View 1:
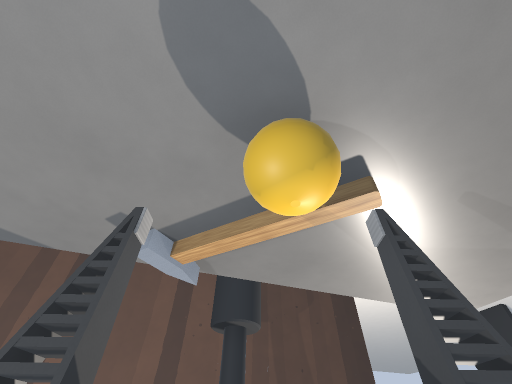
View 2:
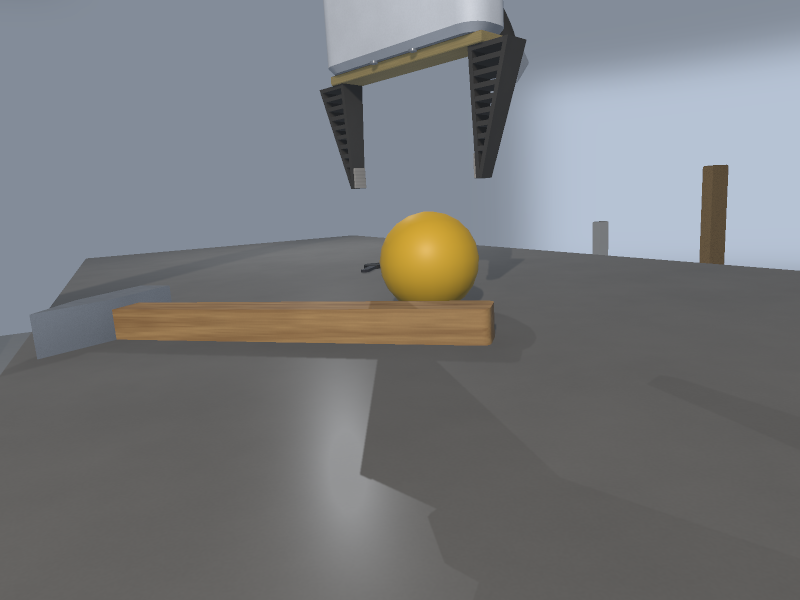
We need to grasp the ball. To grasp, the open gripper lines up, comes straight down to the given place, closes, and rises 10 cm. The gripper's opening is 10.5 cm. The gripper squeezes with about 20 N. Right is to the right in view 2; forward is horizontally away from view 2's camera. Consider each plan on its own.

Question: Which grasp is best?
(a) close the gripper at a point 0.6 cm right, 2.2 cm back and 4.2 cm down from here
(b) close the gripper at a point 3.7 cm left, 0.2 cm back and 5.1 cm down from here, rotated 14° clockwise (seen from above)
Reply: (a)

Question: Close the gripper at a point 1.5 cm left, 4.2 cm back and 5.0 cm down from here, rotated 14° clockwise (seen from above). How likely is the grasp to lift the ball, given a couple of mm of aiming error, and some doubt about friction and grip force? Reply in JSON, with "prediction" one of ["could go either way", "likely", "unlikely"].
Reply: {"prediction": "unlikely"}

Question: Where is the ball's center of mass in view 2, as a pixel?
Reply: [429, 261]
